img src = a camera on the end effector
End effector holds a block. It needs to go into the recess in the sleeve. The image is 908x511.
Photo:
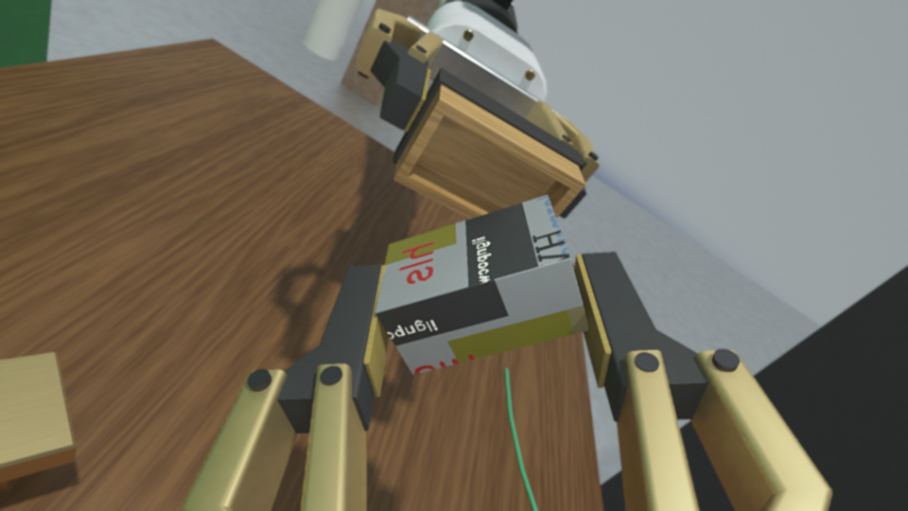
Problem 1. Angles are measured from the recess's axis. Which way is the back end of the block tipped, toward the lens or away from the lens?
Toward the lens
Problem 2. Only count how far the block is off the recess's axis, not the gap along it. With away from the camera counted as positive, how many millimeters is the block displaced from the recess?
8 mm
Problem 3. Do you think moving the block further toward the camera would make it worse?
No
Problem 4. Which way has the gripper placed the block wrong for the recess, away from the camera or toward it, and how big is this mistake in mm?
Away from the camera, 8 mm.
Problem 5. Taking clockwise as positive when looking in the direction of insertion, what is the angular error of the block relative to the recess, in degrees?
-50°
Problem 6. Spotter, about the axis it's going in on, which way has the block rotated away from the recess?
Counterclockwise
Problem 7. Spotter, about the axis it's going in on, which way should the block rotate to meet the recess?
Clockwise
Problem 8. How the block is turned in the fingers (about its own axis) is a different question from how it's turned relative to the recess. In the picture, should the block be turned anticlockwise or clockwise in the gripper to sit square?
clockwise
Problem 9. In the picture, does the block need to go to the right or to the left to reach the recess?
It needs to go to the right.
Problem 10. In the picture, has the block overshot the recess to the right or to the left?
It has overshot to the left.
